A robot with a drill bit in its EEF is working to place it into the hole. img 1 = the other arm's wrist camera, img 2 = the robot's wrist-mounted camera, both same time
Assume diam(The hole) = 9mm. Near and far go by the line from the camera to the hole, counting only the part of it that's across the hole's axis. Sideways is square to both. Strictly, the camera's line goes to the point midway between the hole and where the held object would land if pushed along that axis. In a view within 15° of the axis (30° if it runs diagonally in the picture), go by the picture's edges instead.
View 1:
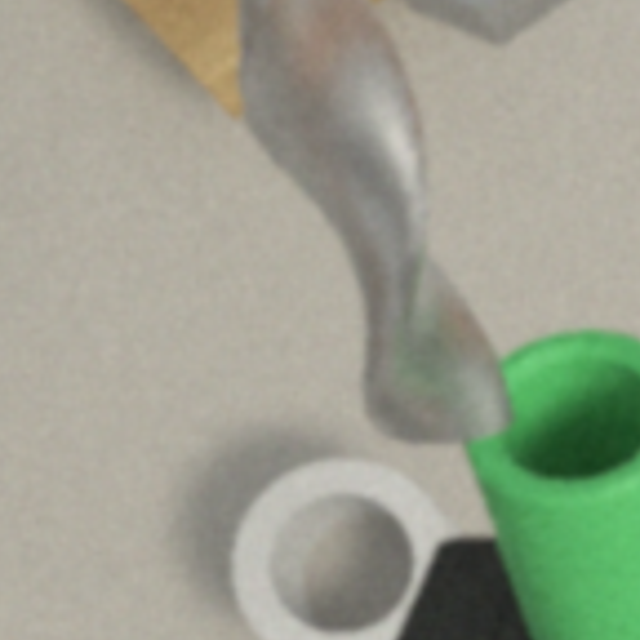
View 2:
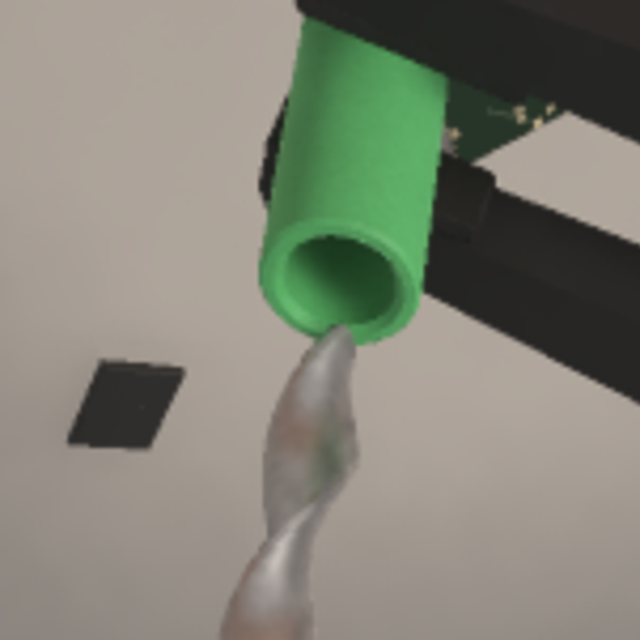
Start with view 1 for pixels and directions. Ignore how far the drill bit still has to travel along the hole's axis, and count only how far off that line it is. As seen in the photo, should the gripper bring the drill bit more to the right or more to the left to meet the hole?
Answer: It should bring it more to the right.
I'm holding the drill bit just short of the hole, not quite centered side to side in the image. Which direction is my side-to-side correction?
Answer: Rightward.
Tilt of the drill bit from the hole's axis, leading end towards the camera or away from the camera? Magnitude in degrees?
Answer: Towards, 3.1°
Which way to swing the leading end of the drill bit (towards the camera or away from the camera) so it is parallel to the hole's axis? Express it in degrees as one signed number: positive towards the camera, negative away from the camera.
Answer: -3.1
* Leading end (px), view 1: (445, 421)
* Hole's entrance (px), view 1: (575, 410)
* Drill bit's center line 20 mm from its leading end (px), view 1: (337, 126)
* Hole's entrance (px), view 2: (338, 288)
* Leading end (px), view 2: (334, 356)
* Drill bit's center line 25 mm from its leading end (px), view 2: (277, 606)
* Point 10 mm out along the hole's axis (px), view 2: (323, 386)
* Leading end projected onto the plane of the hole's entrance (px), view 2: (334, 354)
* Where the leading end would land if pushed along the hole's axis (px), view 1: (446, 424)
